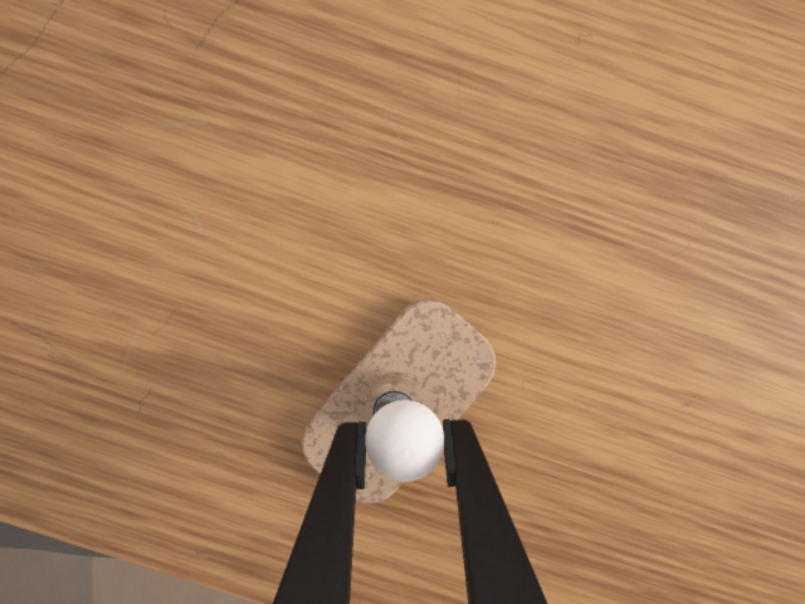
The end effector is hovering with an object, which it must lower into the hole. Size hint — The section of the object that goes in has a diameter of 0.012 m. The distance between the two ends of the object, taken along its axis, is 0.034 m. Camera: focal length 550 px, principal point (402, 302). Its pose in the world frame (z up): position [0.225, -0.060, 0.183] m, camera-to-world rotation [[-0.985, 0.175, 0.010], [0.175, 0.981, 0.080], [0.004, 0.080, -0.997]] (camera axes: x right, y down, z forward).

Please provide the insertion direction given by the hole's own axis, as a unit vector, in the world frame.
[0.00, 0.00, -1.00]

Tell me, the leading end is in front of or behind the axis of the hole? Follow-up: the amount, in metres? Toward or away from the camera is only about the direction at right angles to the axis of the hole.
0.000 m

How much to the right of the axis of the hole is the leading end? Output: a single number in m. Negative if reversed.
0.000

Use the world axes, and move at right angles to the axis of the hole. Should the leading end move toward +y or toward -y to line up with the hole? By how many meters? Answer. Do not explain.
0.000 m

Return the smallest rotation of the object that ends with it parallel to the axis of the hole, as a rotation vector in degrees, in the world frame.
[2, 7, 0]

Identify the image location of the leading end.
(394, 411)

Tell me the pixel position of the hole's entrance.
(394, 412)

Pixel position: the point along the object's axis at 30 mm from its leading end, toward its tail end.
(407, 448)

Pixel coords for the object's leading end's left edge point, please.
(374, 411)

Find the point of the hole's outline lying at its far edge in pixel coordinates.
(393, 433)

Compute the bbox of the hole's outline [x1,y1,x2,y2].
[372, 390, 415, 433]

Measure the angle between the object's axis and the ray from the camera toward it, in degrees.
17°

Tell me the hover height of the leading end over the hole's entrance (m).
0.001 m

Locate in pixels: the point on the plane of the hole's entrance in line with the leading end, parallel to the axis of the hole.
(394, 411)
